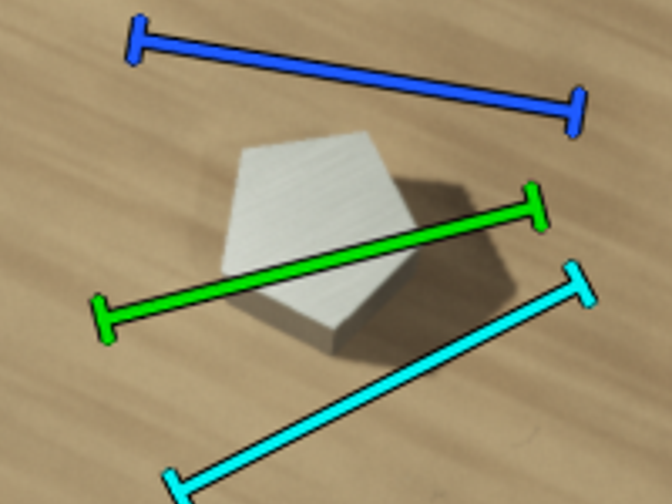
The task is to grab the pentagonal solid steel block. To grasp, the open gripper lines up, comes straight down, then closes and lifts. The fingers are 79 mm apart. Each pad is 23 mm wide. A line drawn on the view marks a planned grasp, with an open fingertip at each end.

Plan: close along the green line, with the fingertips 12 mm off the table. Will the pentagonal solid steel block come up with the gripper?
Yes.
